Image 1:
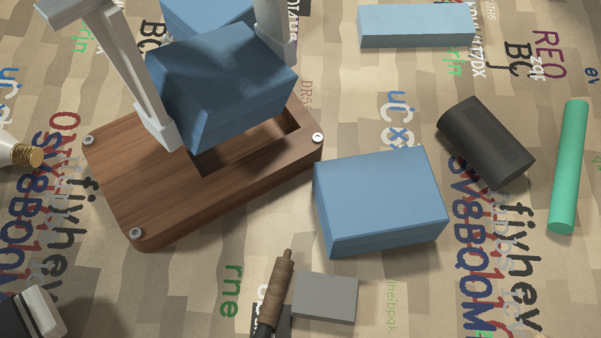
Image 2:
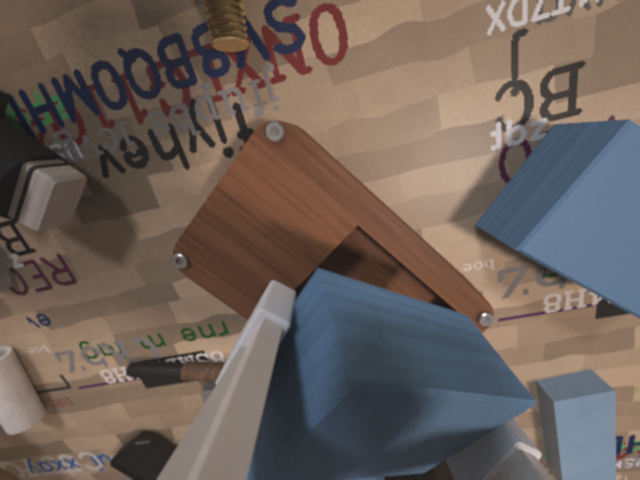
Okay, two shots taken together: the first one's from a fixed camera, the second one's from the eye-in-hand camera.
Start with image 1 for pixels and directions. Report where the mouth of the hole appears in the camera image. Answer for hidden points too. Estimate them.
(232, 121)
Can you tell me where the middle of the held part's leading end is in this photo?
(213, 104)
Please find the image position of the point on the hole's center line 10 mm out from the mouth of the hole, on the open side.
(231, 111)
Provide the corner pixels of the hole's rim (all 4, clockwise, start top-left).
(164, 115), (259, 71), (301, 127), (202, 178)
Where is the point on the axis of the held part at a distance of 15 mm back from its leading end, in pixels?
(220, 84)
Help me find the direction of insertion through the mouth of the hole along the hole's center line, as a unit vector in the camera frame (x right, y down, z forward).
[-0.03, 0.47, 0.88]
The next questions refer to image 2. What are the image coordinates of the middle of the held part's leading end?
(361, 338)
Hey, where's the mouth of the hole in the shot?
(373, 311)
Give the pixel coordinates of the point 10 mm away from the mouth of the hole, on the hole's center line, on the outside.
(376, 328)
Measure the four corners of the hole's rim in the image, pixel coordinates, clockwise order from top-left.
(357, 224), (467, 320), (385, 381), (281, 303)
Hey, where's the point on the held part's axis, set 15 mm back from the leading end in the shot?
(378, 385)
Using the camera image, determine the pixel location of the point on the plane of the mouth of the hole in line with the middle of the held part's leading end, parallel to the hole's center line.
(356, 299)
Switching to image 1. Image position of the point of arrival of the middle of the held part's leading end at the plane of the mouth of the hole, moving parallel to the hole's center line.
(218, 129)
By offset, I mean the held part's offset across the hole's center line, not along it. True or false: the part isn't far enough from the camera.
True
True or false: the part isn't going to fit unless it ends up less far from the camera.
False
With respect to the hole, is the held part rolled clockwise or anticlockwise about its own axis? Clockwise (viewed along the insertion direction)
Anticlockwise
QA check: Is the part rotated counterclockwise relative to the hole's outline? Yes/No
Yes
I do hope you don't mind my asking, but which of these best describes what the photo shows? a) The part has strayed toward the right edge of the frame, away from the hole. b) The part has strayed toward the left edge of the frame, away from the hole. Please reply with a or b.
b
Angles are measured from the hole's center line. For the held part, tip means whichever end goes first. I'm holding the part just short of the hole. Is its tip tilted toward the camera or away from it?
Toward the camera.
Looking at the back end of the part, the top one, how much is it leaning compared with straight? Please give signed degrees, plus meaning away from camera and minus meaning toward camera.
+6°
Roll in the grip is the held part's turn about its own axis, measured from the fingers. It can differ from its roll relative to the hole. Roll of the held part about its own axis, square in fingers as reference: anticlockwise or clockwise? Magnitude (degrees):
0°
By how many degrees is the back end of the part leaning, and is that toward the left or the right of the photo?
20°, toward the right.
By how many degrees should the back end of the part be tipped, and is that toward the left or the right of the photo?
20°, toward the left.
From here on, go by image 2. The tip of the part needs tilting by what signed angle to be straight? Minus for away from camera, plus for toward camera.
-17°
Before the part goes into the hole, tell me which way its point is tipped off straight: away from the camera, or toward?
Toward
